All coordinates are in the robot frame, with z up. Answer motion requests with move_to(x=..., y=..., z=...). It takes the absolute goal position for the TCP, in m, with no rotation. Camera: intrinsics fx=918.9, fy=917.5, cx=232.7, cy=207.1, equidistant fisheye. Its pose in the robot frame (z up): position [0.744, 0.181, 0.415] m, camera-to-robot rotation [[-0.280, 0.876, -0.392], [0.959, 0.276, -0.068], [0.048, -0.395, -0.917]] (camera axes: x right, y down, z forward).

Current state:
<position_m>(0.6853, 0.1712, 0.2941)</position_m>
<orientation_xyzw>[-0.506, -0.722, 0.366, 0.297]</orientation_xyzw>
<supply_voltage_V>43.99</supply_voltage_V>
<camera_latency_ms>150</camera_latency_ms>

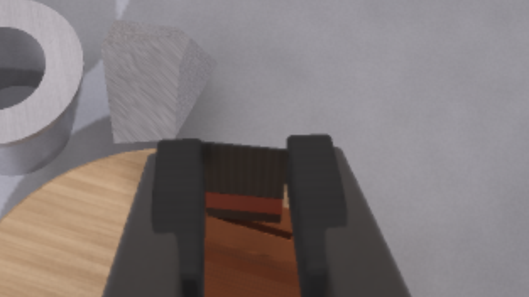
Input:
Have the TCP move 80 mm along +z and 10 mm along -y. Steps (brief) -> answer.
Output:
Now at (0.6853, 0.1712, 0.2941)
Move by (0.0000, -0.0100, 0.0800)
x: 0.6853 + 0.0000 = 0.6853
y: 0.1712 - 0.0100 = 0.1612
z: 0.2941 + 0.0800 = 0.3741
Final answer: move_to(x=0.6853, y=0.1612, z=0.3741)

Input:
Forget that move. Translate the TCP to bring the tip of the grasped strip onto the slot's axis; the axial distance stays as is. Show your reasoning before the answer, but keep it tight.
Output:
Now at (0.6853, 0.1712, 0.2941)
Move by (-0.0013, 0.0018, 0.0000)
x: 0.6853 - 0.0013 = 0.6840
y: 0.1712 + 0.0018 = 0.1730
z: 0.2941 + 0.0000 = 0.2941
Final answer: move_to(x=0.6840, y=0.1730, z=0.2941)
